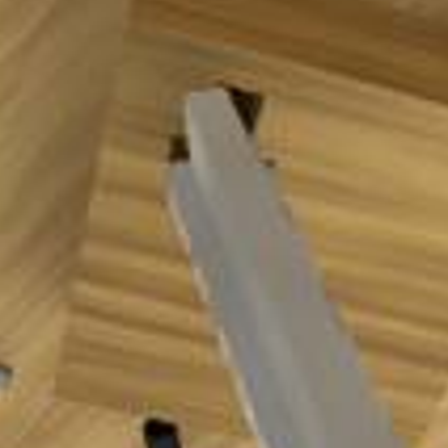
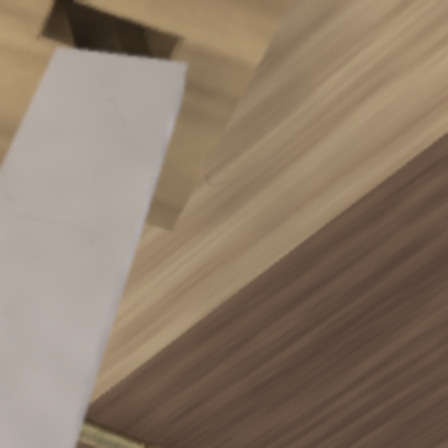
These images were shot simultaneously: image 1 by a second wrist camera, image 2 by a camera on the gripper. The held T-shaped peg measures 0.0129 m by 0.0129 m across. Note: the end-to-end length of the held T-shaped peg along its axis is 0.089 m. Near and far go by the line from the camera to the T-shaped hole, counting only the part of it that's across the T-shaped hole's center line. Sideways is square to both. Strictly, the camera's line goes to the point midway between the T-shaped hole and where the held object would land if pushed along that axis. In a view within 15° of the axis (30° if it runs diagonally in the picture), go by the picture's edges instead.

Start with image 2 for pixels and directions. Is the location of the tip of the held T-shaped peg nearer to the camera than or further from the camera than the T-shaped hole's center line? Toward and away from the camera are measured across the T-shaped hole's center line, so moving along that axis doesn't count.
Further

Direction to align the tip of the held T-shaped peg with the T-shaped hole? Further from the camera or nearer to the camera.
Nearer

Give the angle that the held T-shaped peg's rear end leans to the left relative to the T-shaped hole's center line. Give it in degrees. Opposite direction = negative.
+17

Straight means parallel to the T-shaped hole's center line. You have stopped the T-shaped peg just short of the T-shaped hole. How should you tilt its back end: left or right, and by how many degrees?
Right, 17°

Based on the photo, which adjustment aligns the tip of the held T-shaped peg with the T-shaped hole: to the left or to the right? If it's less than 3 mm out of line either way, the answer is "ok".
ok

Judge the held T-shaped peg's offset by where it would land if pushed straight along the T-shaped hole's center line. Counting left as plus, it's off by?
-1.4 mm

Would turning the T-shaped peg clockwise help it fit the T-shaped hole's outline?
Yes.
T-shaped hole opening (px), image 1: [229, 134]
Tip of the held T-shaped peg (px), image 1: [207, 135]
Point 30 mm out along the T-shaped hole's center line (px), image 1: [211, 280]
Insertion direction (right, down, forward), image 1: [-0.01, -0.74, 0.67]
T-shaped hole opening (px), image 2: [91, 81]
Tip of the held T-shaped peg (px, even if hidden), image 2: [115, 113]
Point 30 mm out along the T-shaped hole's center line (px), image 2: [128, 219]
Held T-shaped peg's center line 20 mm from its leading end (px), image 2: [76, 216]
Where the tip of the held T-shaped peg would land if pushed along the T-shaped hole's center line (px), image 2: [111, 100]
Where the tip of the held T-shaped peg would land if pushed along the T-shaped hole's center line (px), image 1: [209, 121]
